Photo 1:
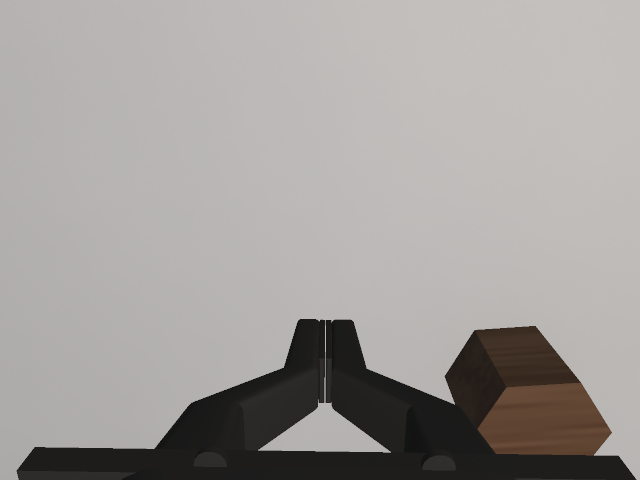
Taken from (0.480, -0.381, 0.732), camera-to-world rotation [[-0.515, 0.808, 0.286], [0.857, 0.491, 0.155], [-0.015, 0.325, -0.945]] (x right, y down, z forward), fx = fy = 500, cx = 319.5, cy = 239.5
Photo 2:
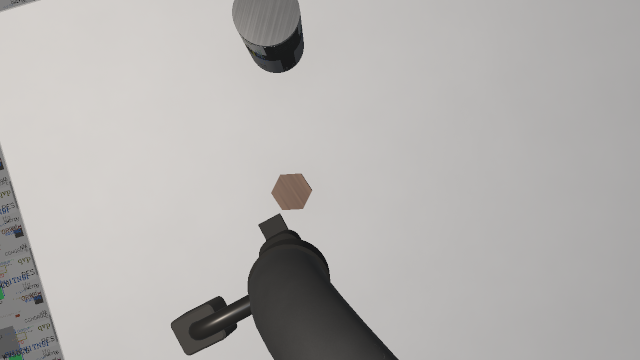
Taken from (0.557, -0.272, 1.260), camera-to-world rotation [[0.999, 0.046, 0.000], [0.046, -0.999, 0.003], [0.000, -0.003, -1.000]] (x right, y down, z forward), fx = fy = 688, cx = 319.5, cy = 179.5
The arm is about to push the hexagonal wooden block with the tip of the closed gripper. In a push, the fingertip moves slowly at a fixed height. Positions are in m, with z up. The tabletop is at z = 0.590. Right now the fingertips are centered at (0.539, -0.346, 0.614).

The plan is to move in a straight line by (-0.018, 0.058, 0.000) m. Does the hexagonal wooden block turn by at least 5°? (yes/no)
yes
